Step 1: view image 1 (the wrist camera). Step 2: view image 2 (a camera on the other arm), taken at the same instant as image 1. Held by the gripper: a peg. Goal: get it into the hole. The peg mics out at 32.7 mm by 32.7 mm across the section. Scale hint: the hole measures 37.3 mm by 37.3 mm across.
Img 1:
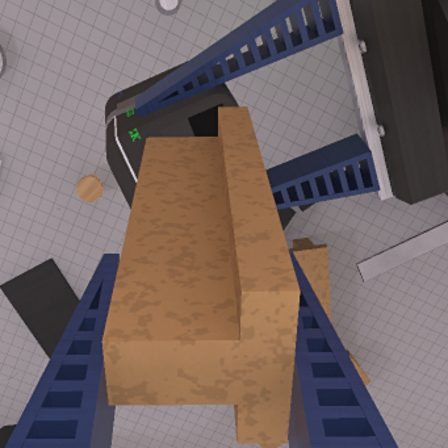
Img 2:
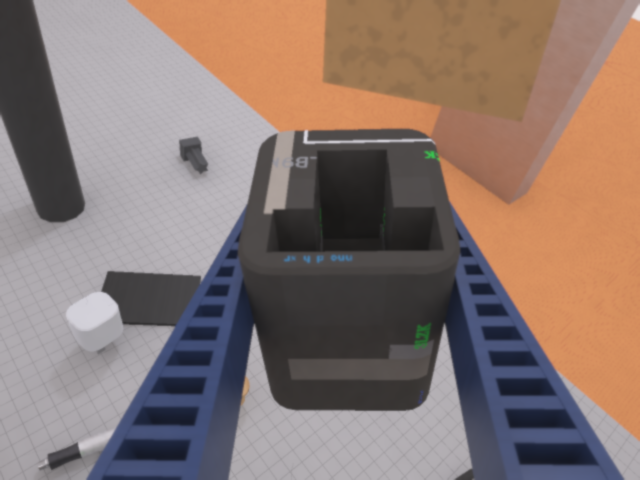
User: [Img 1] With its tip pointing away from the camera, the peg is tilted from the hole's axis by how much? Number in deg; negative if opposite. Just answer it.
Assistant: 4
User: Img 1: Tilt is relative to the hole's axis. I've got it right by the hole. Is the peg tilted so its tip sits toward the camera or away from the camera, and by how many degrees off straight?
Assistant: Tip away from the camera, 4°
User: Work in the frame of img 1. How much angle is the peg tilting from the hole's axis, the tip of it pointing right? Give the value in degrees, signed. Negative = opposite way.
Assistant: 6
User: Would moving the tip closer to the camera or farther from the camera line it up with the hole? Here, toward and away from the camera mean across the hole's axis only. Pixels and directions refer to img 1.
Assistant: farther
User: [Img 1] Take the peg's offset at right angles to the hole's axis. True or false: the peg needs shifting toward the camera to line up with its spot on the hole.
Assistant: False
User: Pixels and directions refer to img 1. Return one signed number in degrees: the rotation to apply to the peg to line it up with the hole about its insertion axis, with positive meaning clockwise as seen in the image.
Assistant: -21
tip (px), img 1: (196, 157)
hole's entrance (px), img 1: (194, 167)
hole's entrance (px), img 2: (353, 194)
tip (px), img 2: (437, 69)
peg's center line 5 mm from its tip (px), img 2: (443, 41)
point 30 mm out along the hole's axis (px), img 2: (353, 74)
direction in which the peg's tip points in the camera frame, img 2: [-0.04, 0.78, 0.63]
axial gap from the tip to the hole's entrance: 32.1 mm
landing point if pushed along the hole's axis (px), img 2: (420, 201)
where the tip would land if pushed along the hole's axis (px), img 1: (186, 127)
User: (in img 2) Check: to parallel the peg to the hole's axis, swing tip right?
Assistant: yes
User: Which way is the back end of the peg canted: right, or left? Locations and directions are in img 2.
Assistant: It's canted right.
